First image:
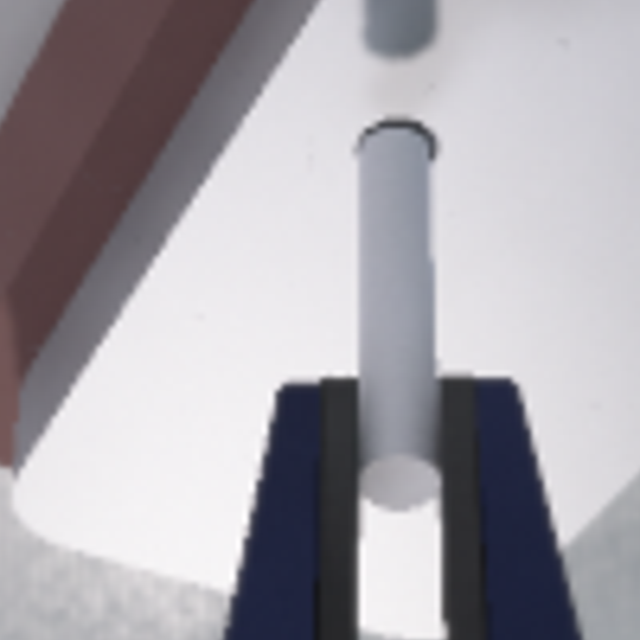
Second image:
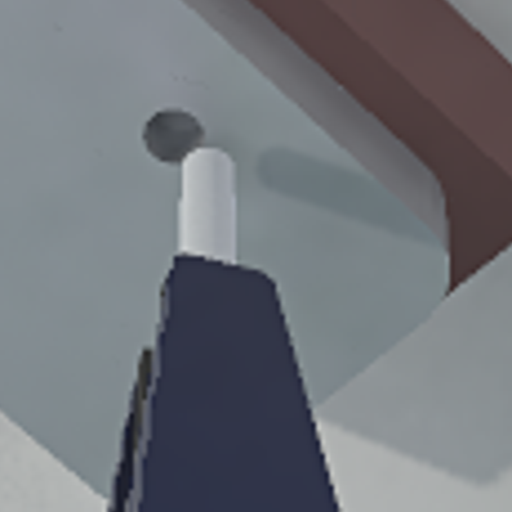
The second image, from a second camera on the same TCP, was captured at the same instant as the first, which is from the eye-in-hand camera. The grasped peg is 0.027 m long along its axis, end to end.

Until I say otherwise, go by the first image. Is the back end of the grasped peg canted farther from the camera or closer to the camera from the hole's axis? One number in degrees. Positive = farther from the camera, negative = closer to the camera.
-5
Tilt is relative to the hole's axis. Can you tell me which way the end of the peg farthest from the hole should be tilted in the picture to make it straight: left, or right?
Right
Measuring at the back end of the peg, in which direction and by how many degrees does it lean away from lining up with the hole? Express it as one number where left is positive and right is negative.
+2°
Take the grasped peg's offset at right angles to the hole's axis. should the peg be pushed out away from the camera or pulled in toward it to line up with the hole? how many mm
pushed out away from the camera, 3.3 mm
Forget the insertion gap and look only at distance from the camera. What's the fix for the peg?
Move it away from the camera.
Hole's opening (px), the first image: (397, 149)
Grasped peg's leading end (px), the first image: (394, 155)
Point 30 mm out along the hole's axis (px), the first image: (418, 527)
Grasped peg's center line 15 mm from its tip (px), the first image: (397, 323)
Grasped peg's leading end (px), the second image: (208, 170)
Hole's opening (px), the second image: (173, 136)
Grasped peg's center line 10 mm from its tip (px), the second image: (208, 238)
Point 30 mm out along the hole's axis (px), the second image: (132, 360)
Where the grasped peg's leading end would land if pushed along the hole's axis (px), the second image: (211, 144)
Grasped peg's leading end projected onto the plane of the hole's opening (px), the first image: (392, 110)
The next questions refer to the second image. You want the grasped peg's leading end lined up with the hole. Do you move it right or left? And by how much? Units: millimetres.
3.3 mm left
